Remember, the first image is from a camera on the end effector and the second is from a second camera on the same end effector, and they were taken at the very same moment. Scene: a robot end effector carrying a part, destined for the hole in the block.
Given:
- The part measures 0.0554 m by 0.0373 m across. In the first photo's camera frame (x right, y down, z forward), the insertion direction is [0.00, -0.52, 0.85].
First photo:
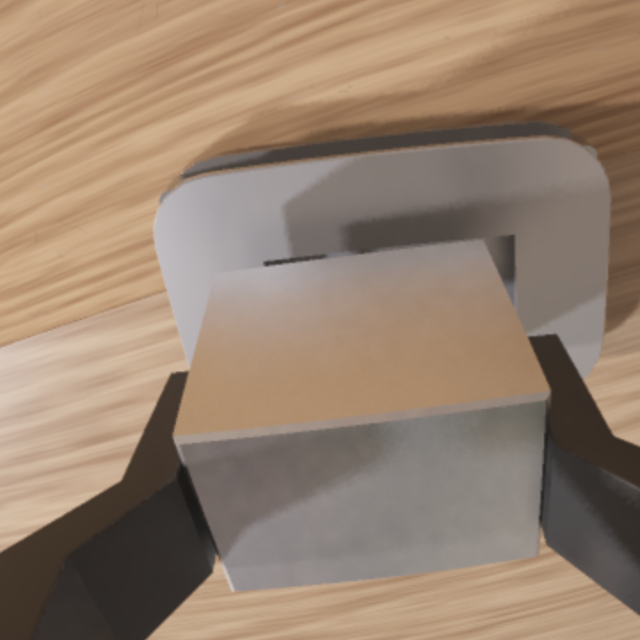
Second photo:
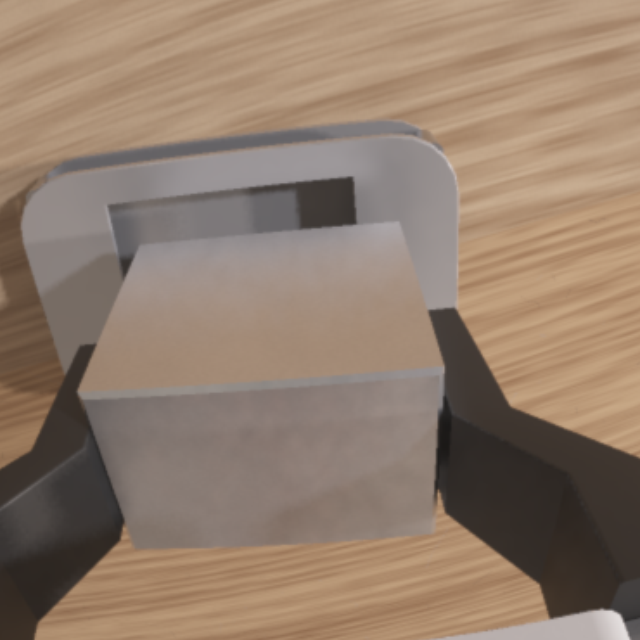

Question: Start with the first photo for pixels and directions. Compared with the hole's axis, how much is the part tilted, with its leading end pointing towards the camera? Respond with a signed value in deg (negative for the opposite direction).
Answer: 0.3
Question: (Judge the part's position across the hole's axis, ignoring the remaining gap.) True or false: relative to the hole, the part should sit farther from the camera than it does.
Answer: True
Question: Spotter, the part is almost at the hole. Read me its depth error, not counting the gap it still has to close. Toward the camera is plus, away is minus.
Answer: +5 mm
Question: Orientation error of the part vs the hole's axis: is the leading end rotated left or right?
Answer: left
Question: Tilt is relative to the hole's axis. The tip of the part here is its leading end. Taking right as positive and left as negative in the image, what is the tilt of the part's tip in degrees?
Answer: -2.4°
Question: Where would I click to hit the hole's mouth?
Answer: x=397, y=321
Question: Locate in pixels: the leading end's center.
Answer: x=359, y=330
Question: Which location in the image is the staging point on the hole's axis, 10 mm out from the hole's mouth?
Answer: x=399, y=344
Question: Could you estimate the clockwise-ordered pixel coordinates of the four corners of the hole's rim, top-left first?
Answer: x=263, y=261, x=515, y=234, x=516, y=375, x=291, y=398
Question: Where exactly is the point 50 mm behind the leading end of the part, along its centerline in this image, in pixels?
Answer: x=373, y=495
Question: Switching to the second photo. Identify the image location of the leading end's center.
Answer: x=277, y=306
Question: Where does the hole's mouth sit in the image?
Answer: x=238, y=265
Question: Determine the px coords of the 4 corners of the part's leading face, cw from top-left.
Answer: x=145, y=246, x=394, y=223, x=398, y=361, x=175, y=377
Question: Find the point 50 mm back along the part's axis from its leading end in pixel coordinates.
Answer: x=270, y=462
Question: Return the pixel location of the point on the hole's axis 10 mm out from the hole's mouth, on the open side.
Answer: x=237, y=286
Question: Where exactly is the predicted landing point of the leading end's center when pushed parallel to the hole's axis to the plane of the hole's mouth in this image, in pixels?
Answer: x=276, y=282
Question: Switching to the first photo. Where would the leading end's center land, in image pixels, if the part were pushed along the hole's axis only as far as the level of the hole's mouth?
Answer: x=358, y=304
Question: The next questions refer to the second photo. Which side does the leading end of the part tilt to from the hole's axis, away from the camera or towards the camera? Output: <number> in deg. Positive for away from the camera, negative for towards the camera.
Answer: 0.1
